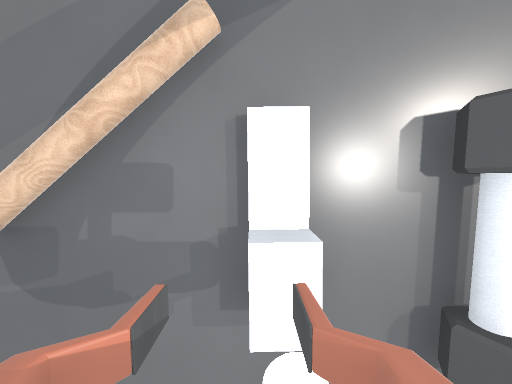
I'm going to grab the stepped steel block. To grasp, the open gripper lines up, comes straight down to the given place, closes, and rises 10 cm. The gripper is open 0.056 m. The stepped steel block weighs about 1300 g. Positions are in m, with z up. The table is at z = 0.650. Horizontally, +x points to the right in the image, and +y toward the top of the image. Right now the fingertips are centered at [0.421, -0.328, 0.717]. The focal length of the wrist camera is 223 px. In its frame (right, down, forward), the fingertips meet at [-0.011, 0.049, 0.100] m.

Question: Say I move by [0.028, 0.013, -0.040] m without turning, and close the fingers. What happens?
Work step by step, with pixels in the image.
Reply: Open fingertips: [236, 245] and [325, 245]
Their height above the table: 0.027 m
Way in: clear.
The fingers overlap it by 0.019 m from their tips.
Width at the pads: 0.040 m
Once gripped, the pads press on it head-on.
Weight: about 1300 g
Center of mass: [279, 241], 0.003 m horizontally from the middle of where it's gripped
The pads can hold that.
Answer: It's held firmly, and lifts cleanly.
